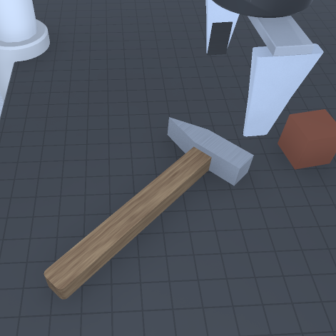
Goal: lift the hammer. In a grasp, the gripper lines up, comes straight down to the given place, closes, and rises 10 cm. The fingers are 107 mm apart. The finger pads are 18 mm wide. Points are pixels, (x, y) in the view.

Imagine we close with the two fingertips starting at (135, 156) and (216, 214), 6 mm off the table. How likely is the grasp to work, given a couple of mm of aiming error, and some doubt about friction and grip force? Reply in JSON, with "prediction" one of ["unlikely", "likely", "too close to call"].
{"prediction": "likely"}
